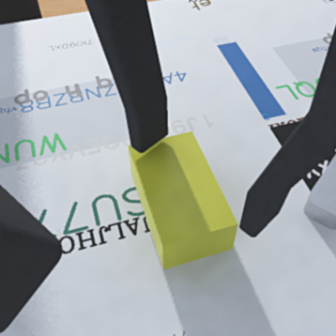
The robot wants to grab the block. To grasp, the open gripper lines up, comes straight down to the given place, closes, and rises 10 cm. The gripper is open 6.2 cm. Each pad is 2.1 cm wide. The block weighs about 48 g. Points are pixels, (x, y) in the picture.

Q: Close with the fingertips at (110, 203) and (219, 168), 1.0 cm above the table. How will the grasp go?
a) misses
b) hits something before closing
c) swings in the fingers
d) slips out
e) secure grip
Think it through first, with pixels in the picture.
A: Way in: clear.
The fingers overlap it by 1.3 cm from their tips.
Width at the pads: 3.6 cm
Once gripped, the pads press on it head-on.
Weight: about 48 g
Center of mass: (178, 196), 0.9 cm horizontally from the middle of where it's gripped
The pads can hold that.
Answer: e
